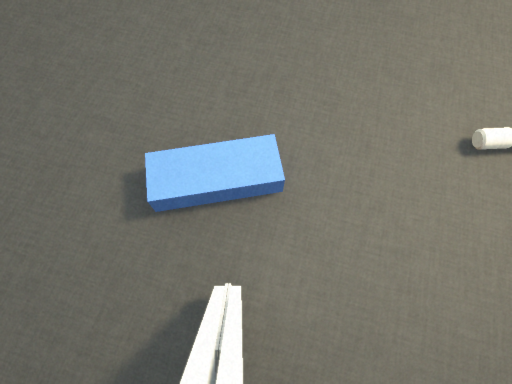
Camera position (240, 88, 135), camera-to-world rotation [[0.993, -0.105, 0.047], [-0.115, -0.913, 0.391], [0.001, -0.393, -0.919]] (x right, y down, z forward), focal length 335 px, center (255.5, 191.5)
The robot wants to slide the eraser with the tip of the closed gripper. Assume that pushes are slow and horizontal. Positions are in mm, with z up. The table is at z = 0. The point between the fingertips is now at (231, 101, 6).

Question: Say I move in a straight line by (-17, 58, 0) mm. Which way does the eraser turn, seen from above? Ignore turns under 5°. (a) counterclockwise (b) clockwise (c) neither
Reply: b
